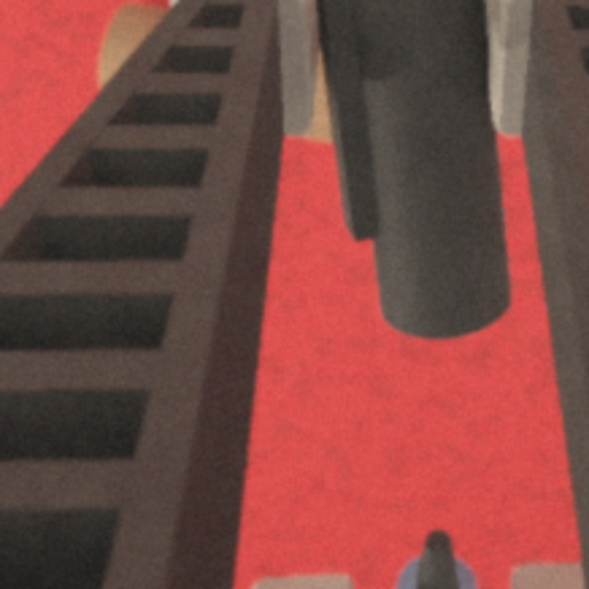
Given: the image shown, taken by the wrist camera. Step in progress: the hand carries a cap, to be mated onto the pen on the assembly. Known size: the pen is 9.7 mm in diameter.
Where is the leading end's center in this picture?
(446, 304)
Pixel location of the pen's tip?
(438, 540)
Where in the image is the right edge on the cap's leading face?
(512, 299)
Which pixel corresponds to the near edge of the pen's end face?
(438, 553)
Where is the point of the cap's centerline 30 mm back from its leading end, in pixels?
(415, 20)
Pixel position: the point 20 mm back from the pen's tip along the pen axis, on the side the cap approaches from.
(443, 398)
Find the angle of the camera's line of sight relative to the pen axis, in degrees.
37.9°
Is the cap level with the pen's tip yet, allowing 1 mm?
No
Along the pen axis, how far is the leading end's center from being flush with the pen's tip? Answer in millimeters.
24.7 mm
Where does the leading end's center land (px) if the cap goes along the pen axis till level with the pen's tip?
(440, 478)
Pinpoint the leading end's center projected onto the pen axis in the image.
(444, 361)
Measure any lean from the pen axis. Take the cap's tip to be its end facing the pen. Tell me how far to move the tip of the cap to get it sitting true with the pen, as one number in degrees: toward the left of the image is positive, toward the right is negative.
7.2°
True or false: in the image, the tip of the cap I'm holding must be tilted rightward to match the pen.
False
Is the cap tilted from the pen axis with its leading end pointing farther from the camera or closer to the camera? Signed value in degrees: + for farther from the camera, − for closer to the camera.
-11.2
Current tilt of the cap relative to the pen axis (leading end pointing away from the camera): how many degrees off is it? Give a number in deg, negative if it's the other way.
-11.2
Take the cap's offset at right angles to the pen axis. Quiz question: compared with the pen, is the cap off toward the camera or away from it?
Away from it
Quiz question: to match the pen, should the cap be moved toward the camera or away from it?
Toward it
